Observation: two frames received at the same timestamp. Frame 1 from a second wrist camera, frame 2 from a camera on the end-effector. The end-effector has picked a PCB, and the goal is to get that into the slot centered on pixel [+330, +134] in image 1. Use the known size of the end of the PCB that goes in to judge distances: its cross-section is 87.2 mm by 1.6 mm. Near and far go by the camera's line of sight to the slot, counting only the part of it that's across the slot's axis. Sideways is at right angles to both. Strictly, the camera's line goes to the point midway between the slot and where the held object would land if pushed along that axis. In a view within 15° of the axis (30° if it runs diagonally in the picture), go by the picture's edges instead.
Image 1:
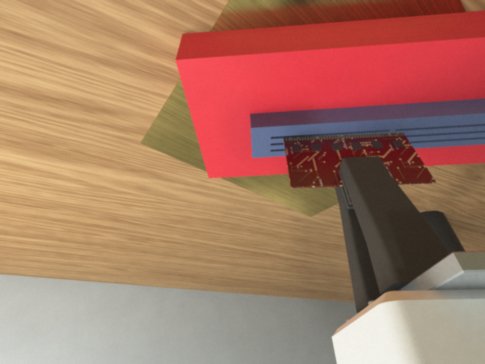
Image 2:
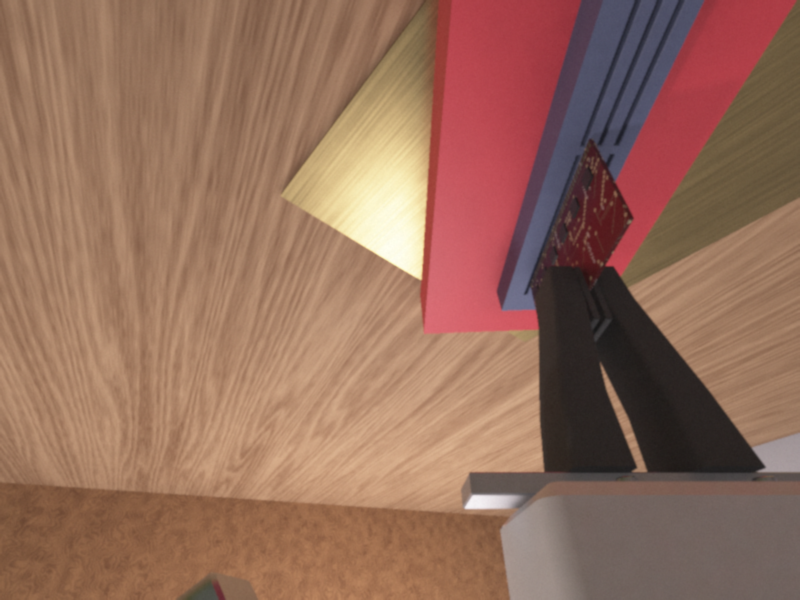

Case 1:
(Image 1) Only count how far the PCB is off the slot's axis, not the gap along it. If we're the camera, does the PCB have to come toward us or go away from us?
toward us
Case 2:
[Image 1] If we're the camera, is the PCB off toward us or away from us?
away from us
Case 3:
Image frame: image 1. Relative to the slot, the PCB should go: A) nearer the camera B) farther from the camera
A
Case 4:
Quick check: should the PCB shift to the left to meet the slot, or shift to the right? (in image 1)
It should shift to the left.
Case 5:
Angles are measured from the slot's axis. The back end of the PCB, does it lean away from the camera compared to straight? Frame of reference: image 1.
No
